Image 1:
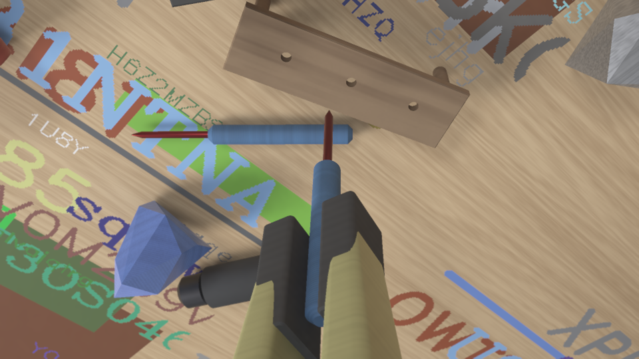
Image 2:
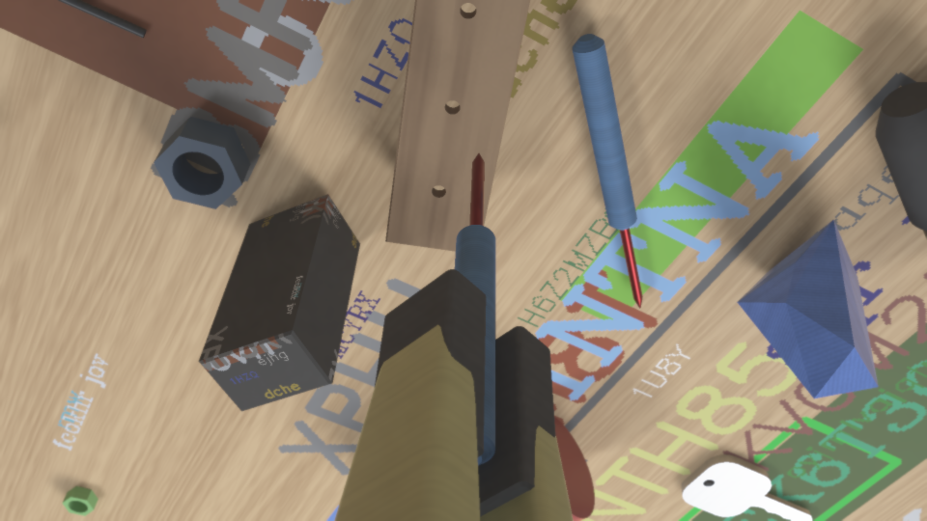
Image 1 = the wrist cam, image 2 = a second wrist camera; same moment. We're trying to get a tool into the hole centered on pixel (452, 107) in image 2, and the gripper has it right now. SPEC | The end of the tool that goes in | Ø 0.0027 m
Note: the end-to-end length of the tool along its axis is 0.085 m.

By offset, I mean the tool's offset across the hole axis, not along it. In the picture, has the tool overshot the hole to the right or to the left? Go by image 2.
It has overshot to the right.
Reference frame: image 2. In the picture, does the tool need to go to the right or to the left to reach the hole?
It needs to go to the left.
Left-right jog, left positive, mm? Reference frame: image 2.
6.3 mm
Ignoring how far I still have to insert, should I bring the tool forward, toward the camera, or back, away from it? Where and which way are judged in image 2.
I should bring it forward.
